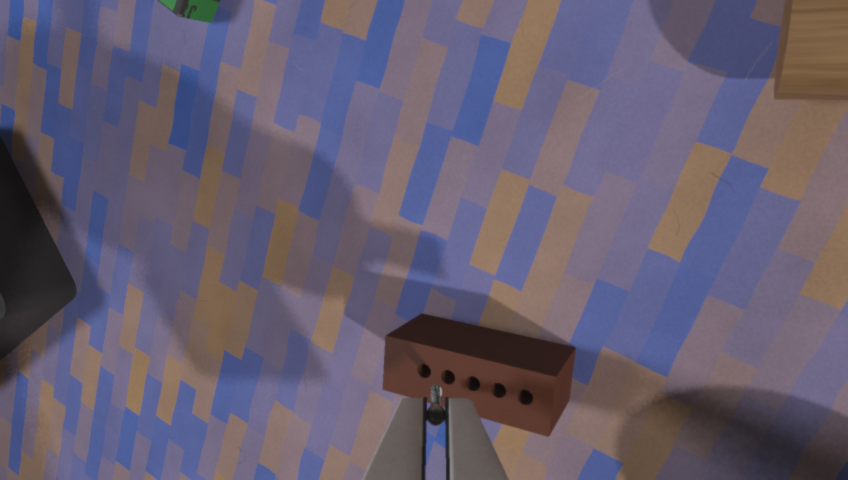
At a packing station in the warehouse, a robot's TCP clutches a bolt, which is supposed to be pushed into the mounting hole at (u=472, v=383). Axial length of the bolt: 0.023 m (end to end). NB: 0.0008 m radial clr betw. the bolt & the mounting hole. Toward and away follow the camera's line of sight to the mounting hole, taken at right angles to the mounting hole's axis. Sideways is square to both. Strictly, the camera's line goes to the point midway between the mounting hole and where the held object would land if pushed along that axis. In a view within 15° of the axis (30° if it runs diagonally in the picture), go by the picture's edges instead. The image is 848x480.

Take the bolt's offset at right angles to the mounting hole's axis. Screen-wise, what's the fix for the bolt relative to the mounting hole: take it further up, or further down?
Take it further down on the screen.

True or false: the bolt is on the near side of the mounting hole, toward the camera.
False

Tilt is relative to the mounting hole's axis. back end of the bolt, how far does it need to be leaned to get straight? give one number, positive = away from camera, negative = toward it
+22°
